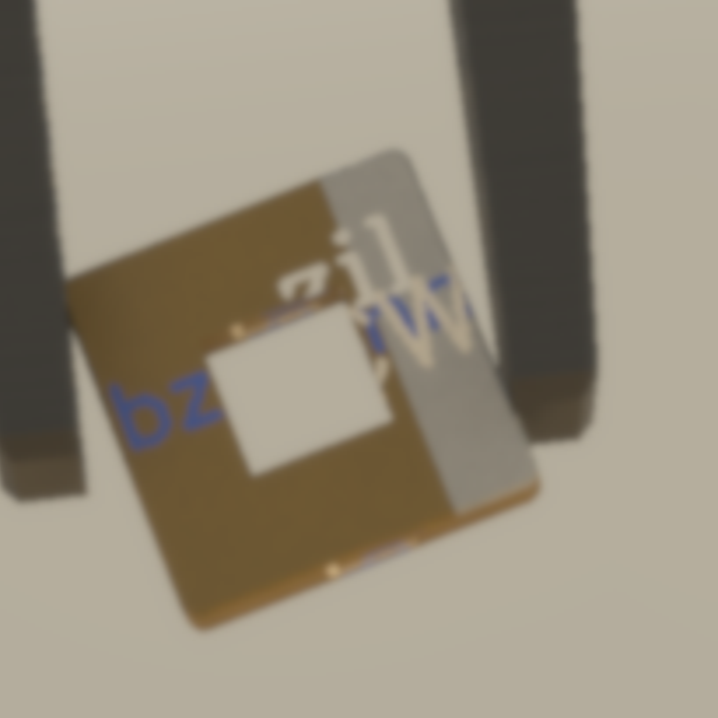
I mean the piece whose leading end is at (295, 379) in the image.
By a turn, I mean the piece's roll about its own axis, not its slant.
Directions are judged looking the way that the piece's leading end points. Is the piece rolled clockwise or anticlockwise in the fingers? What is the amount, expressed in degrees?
15° clockwise
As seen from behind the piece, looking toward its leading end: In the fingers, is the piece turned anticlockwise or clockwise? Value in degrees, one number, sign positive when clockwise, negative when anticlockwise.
15
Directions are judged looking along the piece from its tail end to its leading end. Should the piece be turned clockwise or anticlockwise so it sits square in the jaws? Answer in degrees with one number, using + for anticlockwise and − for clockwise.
15
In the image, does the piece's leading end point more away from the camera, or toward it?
Toward
